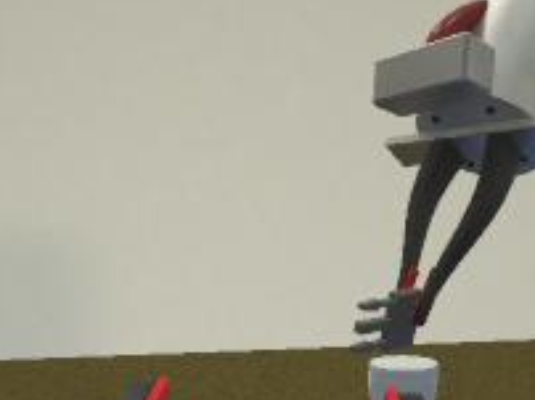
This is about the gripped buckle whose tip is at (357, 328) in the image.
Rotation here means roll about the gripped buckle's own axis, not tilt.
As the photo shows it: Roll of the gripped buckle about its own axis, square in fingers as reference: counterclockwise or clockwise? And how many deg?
14° clockwise
